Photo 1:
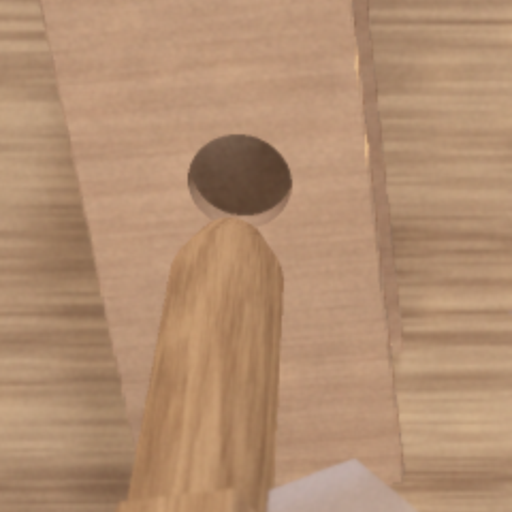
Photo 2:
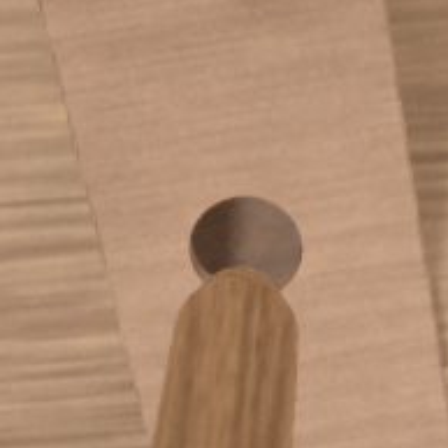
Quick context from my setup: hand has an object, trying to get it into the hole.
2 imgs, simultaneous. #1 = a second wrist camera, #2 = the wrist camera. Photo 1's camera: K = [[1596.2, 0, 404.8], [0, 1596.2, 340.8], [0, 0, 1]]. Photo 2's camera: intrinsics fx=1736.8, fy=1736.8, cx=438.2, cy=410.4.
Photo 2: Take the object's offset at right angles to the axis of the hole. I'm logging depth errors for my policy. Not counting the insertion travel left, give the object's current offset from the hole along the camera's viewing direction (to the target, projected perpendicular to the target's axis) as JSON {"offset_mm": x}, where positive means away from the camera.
{"offset_mm": -1}
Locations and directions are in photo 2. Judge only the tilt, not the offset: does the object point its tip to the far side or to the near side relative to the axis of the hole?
near side
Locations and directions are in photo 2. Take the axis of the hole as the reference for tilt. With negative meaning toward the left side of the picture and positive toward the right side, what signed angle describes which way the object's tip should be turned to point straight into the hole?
-2°
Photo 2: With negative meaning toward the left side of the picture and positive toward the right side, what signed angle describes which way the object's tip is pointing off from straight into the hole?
+2°
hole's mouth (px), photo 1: [239, 182]
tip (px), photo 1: [230, 250]
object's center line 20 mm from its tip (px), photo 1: [220, 337]
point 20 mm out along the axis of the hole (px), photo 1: [224, 260]
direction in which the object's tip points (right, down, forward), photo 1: [-0.05, -0.49, 0.87]
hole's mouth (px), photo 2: [246, 249]
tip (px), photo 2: [240, 302]
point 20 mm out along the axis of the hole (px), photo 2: [242, 324]
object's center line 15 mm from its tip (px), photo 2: [232, 370]
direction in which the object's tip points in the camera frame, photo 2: [-0.05, -0.49, 0.87]
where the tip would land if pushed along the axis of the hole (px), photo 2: [243, 243]
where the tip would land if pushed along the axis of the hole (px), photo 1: [241, 188]
